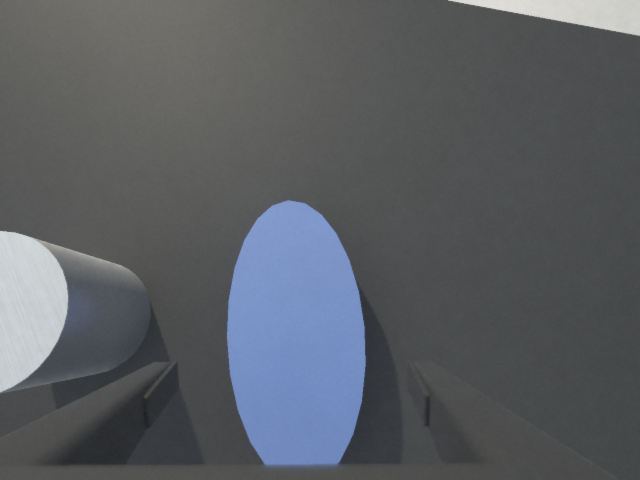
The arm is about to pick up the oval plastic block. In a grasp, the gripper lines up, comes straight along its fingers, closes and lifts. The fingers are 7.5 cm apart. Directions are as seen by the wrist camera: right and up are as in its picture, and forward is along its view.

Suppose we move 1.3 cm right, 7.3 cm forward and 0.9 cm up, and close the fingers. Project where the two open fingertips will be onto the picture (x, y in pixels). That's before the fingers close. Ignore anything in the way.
[255, 308] and [400, 307]

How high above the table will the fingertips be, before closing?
0.6 cm

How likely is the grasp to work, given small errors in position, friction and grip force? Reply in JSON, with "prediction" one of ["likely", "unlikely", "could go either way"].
{"prediction": "unlikely"}

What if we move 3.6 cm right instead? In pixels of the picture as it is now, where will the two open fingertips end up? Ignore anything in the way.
[287, 374] and [515, 373]

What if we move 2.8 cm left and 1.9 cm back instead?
[54, 397] and [321, 396]

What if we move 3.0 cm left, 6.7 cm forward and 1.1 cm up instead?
[166, 306] and [316, 305]

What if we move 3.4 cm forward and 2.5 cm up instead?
[208, 286] and [388, 284]

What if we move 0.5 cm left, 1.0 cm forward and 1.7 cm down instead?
[175, 411] and [387, 410]

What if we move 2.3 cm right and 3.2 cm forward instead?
[262, 347] and [445, 346]

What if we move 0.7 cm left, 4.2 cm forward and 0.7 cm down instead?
[197, 357] and [368, 356]
